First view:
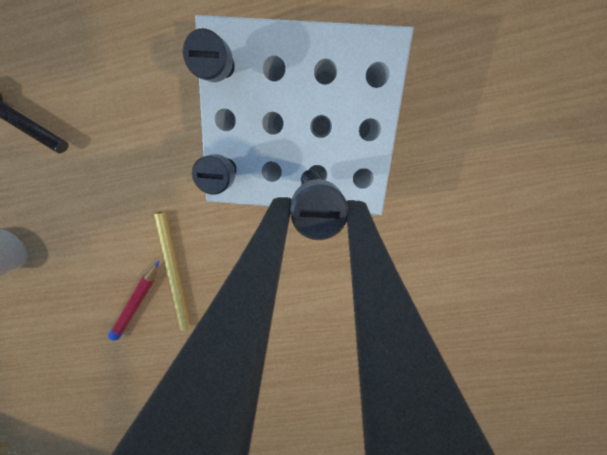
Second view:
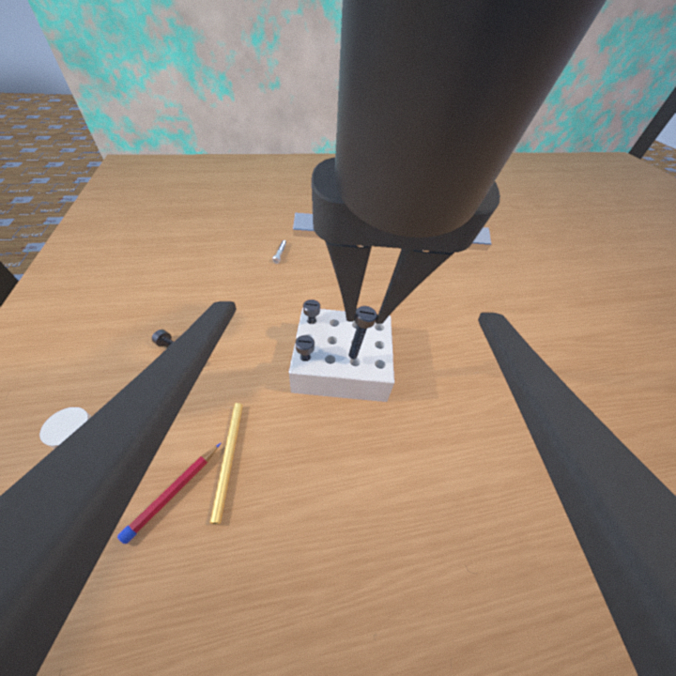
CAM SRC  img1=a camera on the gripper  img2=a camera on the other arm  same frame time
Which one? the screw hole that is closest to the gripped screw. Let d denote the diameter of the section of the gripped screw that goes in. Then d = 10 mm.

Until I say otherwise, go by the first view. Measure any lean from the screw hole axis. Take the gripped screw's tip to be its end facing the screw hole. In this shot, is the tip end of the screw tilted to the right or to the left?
It's tilted to the left.

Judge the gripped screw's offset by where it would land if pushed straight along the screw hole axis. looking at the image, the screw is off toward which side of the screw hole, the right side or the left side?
the left side

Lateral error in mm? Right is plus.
-4 mm
